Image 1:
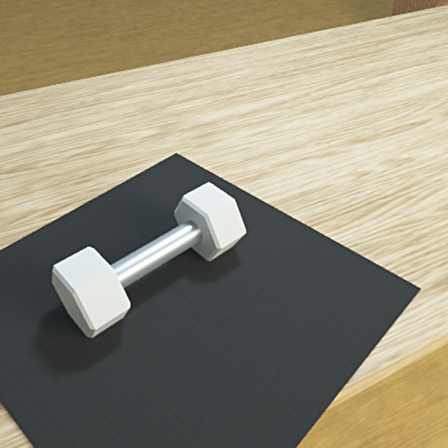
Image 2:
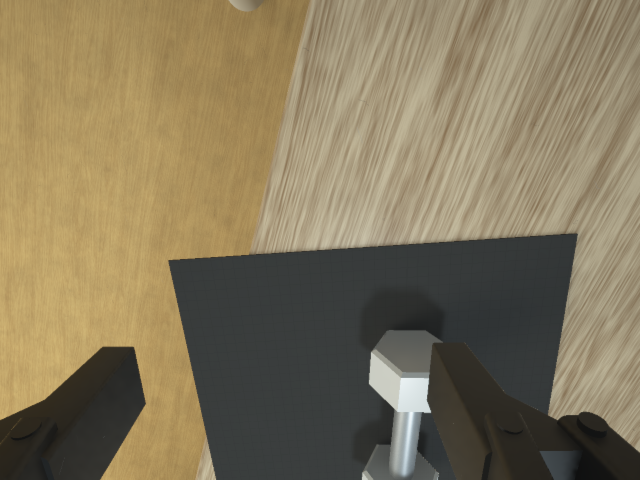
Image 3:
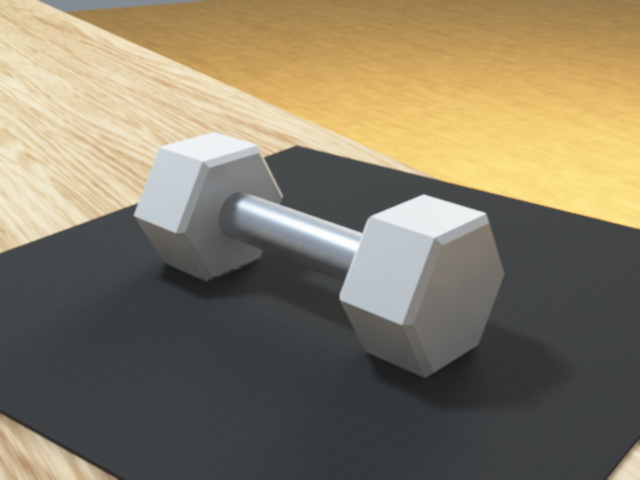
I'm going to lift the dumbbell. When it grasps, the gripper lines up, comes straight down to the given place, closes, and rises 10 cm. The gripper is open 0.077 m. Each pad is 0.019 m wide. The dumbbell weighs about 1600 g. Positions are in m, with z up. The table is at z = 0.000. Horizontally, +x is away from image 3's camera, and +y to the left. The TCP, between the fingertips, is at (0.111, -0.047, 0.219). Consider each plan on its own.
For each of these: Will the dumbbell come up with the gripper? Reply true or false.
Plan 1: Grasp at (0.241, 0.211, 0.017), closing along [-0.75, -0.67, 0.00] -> false
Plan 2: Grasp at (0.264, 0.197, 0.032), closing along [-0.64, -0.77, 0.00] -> false
